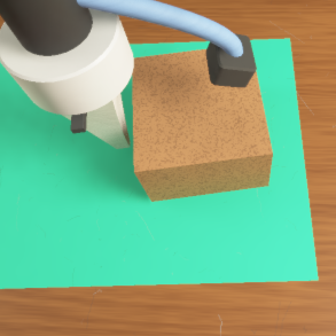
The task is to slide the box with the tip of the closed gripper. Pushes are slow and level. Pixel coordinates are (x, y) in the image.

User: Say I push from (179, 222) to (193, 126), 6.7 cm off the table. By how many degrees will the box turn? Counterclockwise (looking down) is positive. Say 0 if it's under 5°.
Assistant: 0
